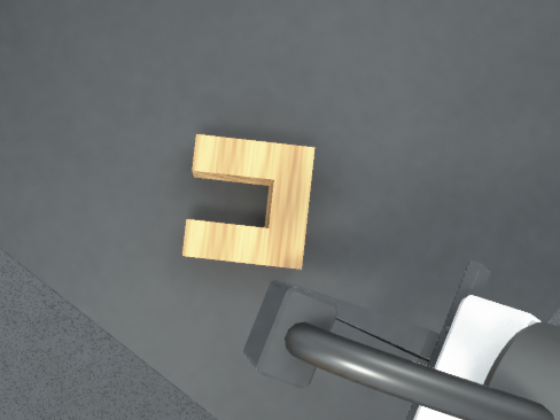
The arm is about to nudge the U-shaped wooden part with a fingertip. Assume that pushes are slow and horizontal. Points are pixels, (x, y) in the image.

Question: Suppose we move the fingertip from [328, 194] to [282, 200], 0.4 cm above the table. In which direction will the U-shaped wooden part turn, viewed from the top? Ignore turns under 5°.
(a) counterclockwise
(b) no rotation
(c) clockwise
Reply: b
